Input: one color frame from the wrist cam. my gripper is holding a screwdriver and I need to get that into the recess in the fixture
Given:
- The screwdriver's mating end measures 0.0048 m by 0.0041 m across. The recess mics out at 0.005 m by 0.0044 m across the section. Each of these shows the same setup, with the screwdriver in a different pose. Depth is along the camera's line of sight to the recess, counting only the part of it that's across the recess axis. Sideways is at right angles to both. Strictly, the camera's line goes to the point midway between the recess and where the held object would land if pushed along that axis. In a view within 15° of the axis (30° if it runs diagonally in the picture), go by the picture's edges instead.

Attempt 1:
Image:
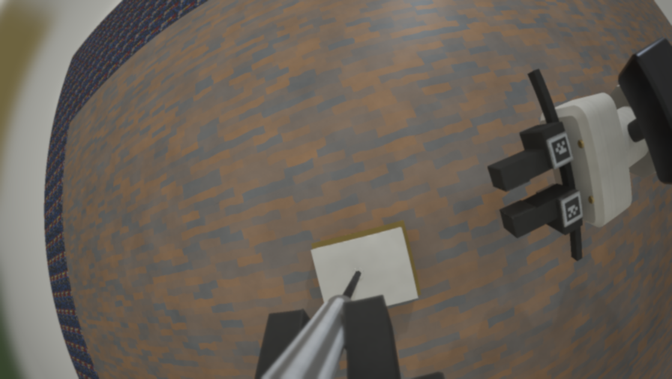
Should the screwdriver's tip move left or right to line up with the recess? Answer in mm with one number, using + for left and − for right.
0

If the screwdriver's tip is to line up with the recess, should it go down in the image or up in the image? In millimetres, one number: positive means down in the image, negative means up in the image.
0

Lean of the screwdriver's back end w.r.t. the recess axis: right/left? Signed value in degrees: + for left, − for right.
0.0

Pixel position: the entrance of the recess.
(358, 273)

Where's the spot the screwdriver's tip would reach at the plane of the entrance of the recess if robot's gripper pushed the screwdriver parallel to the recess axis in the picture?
(358, 273)

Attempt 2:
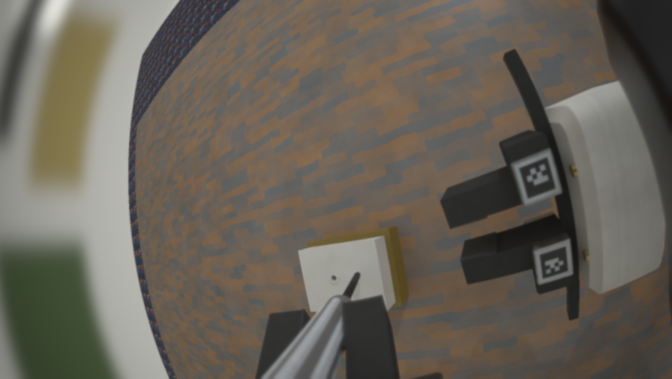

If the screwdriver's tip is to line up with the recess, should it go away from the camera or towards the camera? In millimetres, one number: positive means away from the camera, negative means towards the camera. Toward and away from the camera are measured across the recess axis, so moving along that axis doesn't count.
23

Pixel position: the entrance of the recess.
(333, 278)

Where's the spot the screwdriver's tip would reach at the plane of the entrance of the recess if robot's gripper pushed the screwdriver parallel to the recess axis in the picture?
(360, 273)

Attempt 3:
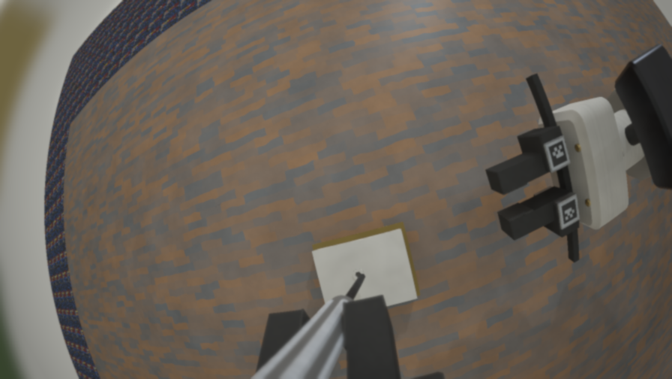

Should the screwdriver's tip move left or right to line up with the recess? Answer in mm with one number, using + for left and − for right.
4

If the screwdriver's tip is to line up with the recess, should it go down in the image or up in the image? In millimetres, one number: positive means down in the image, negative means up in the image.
0

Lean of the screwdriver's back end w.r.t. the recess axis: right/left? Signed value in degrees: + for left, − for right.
2.0

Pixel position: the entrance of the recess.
(358, 274)

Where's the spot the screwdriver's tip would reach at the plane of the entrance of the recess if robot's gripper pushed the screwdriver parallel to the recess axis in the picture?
(363, 274)

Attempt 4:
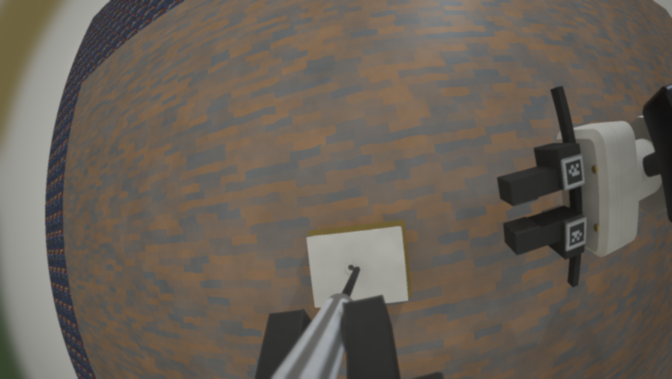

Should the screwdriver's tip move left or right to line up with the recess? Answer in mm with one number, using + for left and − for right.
4

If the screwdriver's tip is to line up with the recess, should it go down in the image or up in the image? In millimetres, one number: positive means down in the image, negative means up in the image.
-1

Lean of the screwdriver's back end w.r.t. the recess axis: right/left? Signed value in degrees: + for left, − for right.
-0.1

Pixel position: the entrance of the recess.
(351, 267)

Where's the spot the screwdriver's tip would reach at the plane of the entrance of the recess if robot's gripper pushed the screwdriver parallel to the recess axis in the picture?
(357, 269)

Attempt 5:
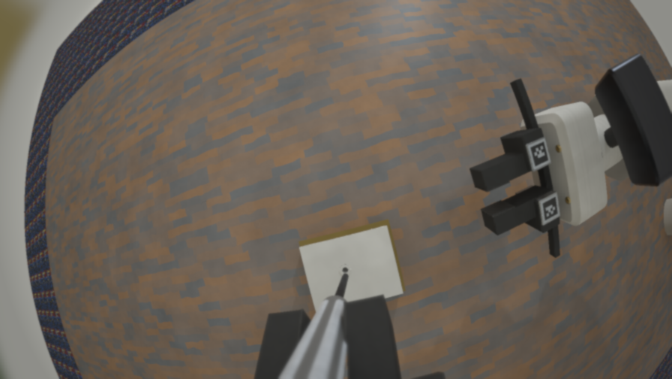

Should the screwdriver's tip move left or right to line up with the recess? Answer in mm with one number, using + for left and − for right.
1

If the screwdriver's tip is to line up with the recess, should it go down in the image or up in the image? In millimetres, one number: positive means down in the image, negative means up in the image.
-3

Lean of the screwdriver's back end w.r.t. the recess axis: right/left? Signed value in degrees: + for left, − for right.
-0.3

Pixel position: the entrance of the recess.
(345, 270)

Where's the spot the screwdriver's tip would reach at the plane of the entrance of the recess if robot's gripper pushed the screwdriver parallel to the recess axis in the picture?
(346, 273)

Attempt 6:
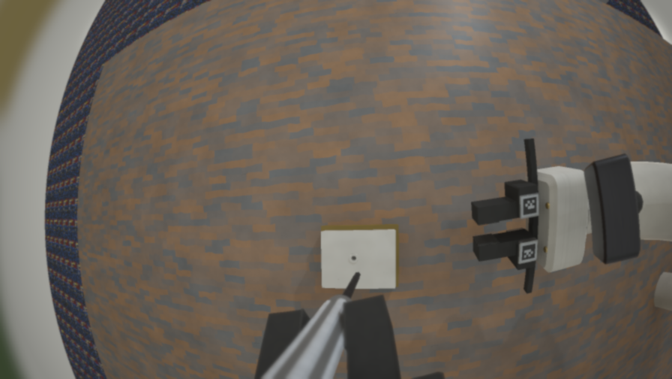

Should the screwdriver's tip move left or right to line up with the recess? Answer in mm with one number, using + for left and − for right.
8

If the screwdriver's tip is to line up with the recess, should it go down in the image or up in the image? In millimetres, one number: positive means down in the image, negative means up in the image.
-4

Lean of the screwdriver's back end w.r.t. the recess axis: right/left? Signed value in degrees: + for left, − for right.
0.9

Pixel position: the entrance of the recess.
(353, 258)

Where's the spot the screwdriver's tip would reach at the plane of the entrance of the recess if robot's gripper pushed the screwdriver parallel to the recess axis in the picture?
(362, 262)

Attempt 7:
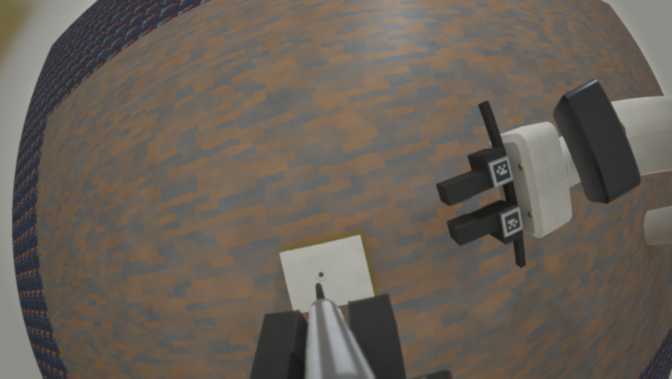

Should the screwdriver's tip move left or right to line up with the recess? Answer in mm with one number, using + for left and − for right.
1

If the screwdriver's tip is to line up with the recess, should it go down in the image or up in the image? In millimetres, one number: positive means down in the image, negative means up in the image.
-4

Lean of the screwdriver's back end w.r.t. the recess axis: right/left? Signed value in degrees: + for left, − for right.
-8.3

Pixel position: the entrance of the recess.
(321, 274)

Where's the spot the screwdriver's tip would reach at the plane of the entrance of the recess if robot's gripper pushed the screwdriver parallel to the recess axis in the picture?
(322, 279)
